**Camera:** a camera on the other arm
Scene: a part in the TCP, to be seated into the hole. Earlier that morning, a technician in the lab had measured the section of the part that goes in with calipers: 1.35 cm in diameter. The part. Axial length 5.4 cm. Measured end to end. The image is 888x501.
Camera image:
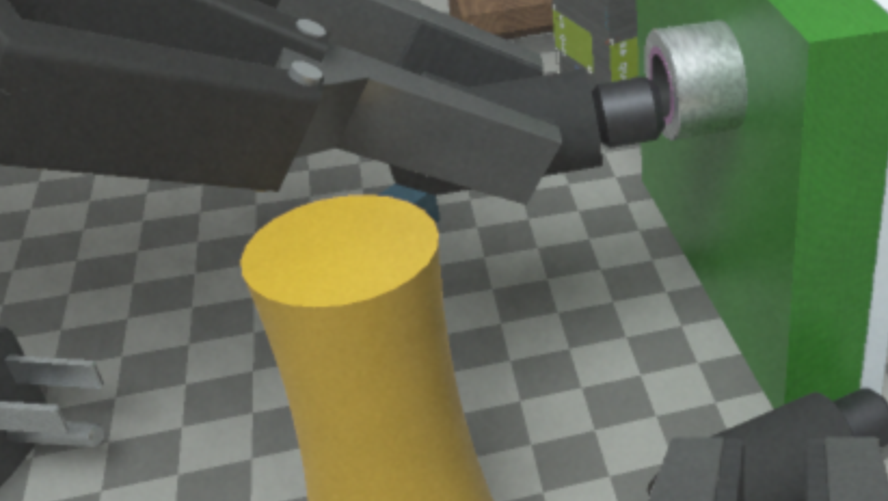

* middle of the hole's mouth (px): (661, 85)
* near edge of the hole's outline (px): (669, 83)
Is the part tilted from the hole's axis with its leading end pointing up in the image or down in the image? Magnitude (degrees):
0 deg
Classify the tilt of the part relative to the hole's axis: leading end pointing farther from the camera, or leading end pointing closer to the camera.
closer
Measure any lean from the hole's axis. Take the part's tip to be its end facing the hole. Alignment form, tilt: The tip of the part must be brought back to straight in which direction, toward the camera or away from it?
The tip must be brought back 8° away from the camera.
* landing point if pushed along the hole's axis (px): (670, 105)
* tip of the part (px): (660, 106)
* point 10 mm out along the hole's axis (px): (615, 92)
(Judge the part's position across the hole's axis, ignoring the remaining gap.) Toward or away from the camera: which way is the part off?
Toward the camera
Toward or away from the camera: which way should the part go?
Away from the camera
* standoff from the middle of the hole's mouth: 2.3 mm
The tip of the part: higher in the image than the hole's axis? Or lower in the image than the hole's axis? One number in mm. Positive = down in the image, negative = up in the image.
4.4
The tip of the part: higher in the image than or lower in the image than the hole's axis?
lower
